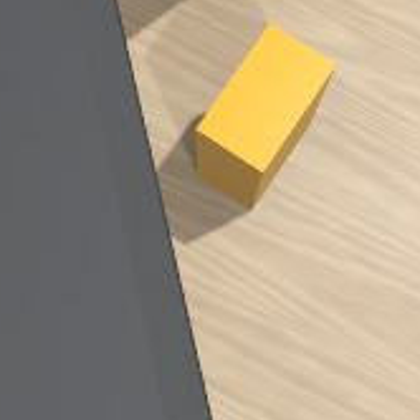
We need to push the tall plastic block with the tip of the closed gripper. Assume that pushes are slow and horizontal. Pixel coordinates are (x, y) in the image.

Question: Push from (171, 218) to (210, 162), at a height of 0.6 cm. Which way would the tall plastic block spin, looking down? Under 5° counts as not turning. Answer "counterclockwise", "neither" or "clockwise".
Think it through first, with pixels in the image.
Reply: In the image, it goes mostly up.
The center of mass is at (259, 126). Projected to the push's height, it's at (255, 146).
The push's line passes left of the center of mass.
Pushing up, left of the center of mass, turns it clockwise.
Answer: clockwise
